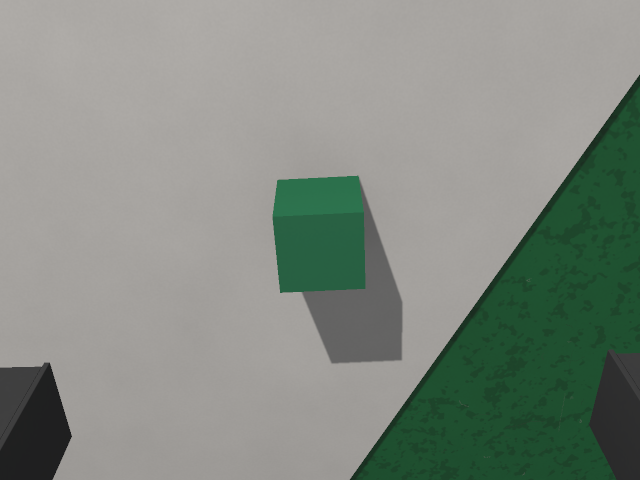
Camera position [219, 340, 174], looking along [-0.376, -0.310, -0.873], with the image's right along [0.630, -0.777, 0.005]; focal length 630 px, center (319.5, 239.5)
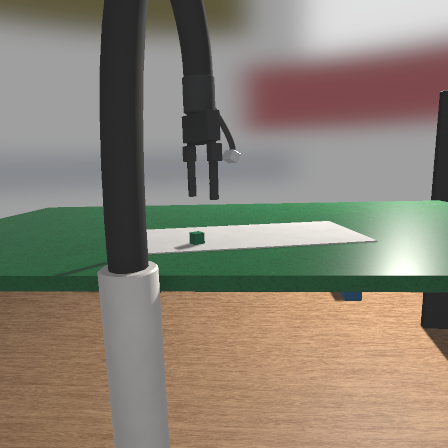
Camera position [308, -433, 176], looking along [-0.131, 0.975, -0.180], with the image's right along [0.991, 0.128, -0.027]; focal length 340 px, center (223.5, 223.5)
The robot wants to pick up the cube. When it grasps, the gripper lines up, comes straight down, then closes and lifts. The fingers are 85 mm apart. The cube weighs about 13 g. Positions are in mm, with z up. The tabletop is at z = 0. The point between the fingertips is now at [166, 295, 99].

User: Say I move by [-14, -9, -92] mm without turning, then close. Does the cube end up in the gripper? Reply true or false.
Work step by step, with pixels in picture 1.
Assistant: Open fingertips: [174, 223] and [459, 216]
Their height above the table: 7 mm
Way in: clear.
The fingers overlap it by 17 mm from their tips.
Width at the pads: 24 mm
Once gripped, the pads press on it head-on.
Weight: about 13 g
Center of mass: [320, 232], 2 mm horizontally from the middle of where it's gripped
The pads can hold that.
Answer: true

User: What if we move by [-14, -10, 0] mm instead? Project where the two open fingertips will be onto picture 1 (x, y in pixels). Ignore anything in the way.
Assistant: [78, 475] and [572, 465]

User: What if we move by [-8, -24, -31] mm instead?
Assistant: [194, 373] and [584, 365]

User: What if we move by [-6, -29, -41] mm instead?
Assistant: [225, 348] and [590, 340]

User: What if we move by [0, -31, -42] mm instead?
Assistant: [245, 333] and [611, 324]
